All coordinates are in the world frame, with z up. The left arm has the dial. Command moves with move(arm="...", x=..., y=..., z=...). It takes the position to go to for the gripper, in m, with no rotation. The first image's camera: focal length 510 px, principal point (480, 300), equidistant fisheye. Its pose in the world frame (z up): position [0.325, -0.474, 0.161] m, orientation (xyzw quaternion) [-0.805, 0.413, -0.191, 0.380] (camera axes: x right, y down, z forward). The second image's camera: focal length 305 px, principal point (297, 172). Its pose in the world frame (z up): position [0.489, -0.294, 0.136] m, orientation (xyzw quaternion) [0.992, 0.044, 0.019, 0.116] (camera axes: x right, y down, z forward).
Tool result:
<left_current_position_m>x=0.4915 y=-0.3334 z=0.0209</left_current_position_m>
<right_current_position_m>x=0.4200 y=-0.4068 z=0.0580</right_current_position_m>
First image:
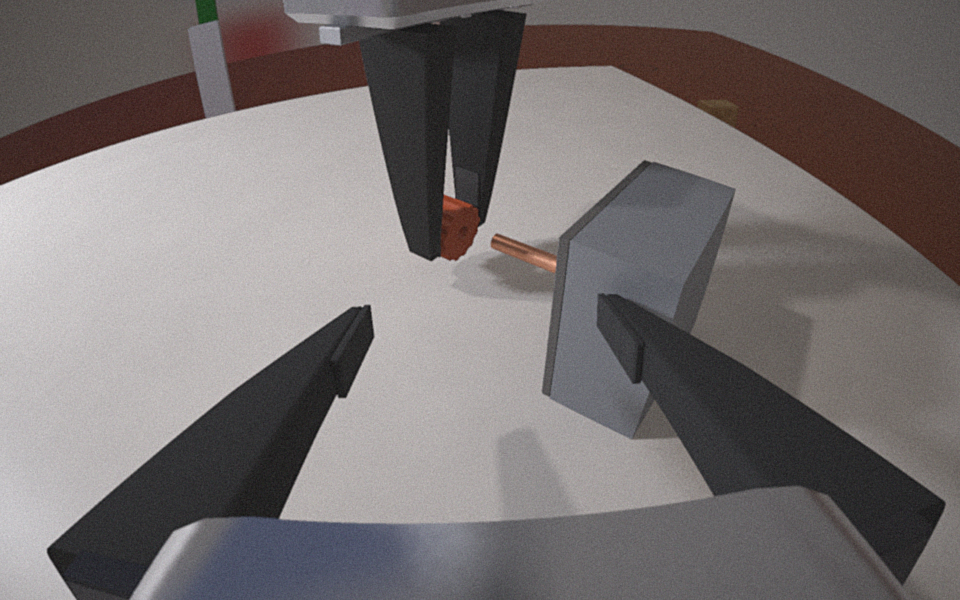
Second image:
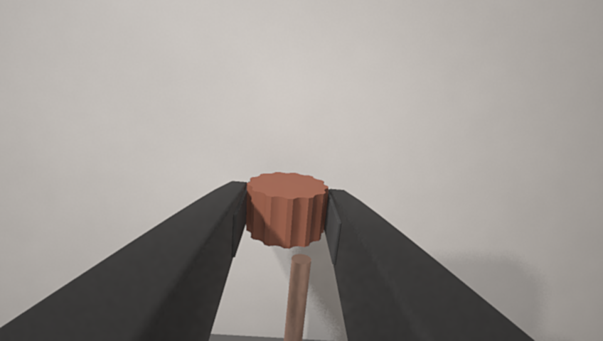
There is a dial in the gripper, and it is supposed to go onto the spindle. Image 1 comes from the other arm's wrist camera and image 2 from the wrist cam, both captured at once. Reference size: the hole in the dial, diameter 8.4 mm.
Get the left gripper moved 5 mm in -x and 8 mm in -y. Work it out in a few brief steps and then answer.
Now at x=0.4915 y=-0.3334 z=0.0209
Move by x=-0.0050 y=-0.0080 z=0.0000
x: 0.4915 - 0.0050 = 0.4865
y: -0.3334 - 0.0080 = -0.3414
z: 0.0209 + 0.0000 = 0.0209
Answer: move(arm="left", x=0.4865, y=-0.3414, z=0.0209)
